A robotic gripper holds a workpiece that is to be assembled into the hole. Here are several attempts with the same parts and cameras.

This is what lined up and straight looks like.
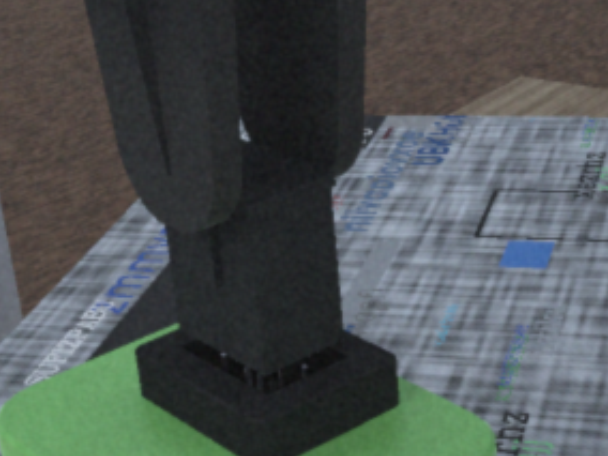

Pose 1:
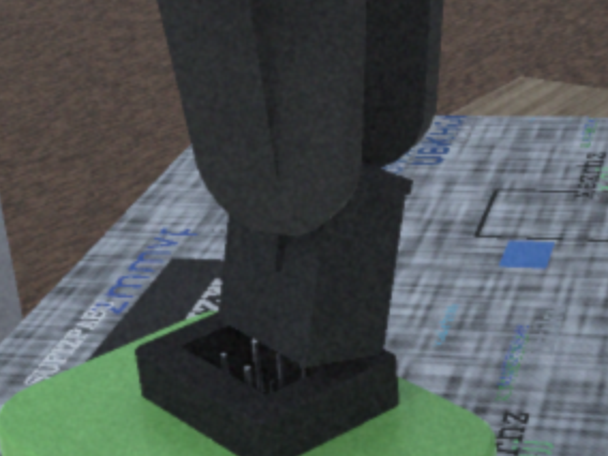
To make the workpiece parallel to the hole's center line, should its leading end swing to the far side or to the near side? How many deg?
7 degrees to the far side
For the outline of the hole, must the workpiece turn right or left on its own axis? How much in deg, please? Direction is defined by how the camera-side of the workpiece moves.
0 degrees
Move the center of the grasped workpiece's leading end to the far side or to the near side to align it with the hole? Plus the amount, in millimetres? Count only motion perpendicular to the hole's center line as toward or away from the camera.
0.6 mm to the far side
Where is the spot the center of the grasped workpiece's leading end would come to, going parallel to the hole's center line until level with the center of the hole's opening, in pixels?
(300, 349)

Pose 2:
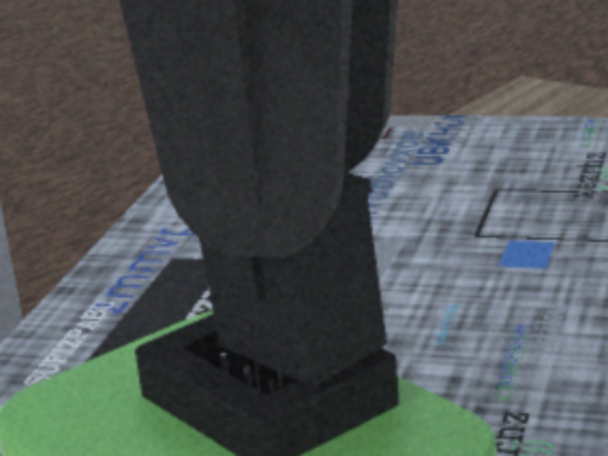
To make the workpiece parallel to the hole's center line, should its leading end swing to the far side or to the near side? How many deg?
0 degrees
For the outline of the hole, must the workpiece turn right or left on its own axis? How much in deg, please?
3 degrees left
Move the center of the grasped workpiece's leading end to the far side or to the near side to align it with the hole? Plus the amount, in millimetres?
1.1 mm to the far side
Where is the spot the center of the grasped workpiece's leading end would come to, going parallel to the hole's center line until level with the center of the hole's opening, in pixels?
(302, 350)

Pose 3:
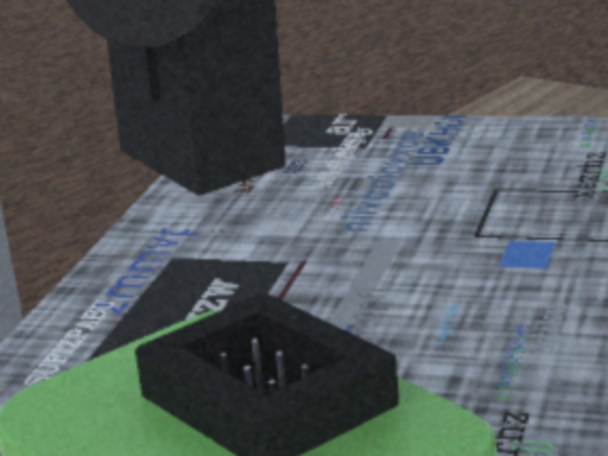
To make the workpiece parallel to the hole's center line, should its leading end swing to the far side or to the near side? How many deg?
3 degrees to the near side
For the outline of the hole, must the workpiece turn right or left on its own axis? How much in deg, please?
3 degrees right
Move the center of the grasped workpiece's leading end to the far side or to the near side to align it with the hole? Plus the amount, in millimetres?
4.8 mm to the near side
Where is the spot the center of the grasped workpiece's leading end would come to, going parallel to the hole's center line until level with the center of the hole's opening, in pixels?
(224, 341)

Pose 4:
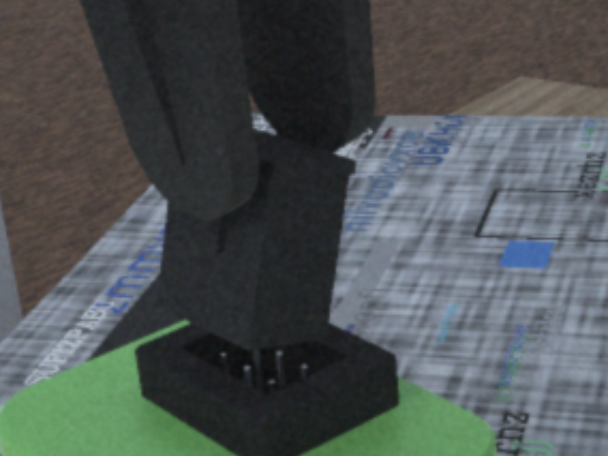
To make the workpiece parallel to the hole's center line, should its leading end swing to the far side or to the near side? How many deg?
10 degrees to the far side
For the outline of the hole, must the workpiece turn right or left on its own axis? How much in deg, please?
3 degrees left
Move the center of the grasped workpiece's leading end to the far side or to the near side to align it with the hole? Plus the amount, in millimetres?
3.0 mm to the far side
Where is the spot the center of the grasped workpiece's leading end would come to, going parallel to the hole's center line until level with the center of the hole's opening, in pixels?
(244, 363)

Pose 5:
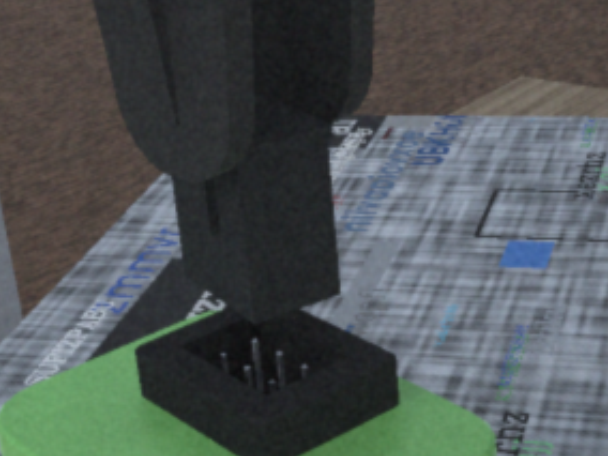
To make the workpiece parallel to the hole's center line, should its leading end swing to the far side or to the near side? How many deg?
0 degrees
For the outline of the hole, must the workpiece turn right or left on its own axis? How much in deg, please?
7 degrees right
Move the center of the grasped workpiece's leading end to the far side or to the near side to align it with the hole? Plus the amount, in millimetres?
4.7 mm to the near side
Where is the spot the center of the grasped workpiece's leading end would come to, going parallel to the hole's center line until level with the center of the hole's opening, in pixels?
(266, 336)

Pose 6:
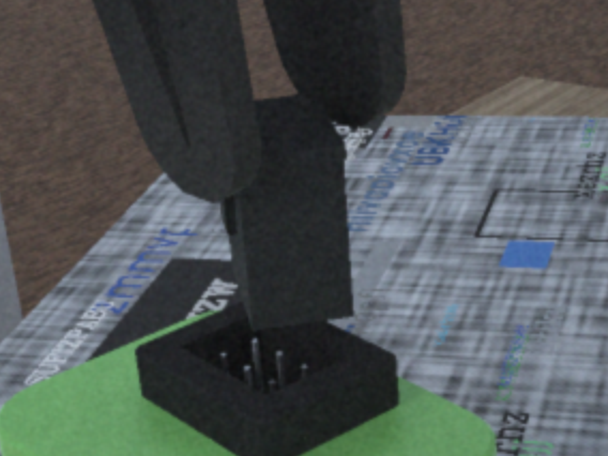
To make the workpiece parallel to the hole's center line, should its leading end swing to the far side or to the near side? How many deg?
1 degree to the near side
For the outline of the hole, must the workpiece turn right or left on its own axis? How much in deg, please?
29 degrees right
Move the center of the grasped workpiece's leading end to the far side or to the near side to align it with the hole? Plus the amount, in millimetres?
2.5 mm to the near side
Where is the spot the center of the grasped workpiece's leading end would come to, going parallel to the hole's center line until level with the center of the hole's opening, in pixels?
(295, 339)

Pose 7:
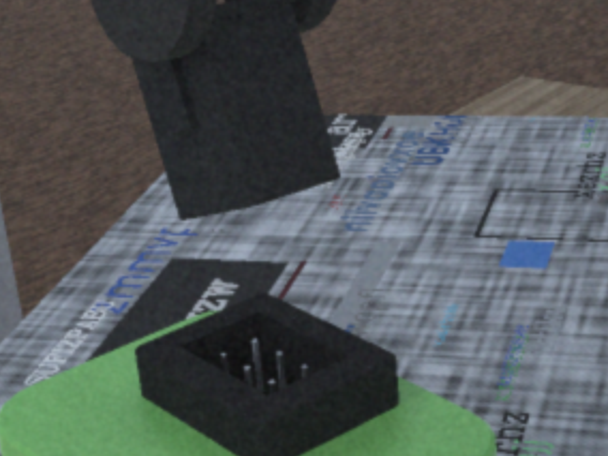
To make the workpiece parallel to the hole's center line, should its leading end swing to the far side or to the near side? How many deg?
19 degrees to the far side
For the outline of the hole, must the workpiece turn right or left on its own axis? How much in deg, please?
3 degrees right
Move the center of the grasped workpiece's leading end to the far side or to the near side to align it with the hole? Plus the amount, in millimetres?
2.6 mm to the far side
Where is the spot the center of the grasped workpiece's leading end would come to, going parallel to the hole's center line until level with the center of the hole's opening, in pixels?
(275, 358)
